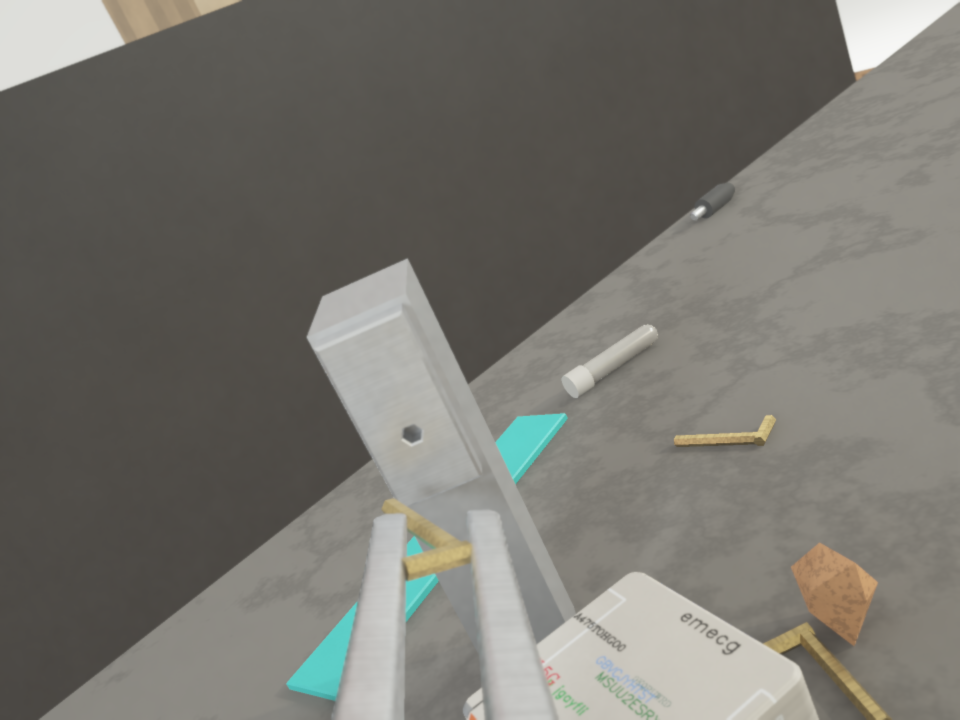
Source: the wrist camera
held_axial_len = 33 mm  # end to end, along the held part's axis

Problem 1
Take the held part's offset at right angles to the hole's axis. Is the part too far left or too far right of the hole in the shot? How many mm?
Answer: Left, 4.2 mm

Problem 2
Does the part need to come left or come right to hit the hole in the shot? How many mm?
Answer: Right, 4.2 mm

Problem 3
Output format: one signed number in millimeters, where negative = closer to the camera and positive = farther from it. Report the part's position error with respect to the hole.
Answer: 11.9

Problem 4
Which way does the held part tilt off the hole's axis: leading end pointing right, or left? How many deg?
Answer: left, 25°

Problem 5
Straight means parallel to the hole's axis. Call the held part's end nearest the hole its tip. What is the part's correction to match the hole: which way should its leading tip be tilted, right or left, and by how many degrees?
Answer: Right, 25 degrees

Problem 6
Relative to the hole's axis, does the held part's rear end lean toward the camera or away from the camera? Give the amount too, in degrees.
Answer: toward, 14°

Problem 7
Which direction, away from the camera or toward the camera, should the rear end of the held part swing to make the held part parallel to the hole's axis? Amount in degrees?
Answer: away, 14°

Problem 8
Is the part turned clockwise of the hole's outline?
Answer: Yes.

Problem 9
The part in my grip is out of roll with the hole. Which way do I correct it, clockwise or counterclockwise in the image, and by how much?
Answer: Counterclockwise, by 23°.

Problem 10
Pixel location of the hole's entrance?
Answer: [412, 435]

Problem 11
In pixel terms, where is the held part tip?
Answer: [389, 507]

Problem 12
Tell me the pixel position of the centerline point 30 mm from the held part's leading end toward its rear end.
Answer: [457, 552]

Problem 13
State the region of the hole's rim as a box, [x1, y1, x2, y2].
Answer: [403, 426, 421, 444]

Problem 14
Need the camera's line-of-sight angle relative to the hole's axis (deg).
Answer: 25°

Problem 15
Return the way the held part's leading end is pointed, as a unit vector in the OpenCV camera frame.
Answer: [-0.49, -0.13, 0.86]

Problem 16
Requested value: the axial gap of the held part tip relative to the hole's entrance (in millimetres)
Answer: 10.3 mm

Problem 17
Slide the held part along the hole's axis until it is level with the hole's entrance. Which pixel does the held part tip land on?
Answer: [391, 483]
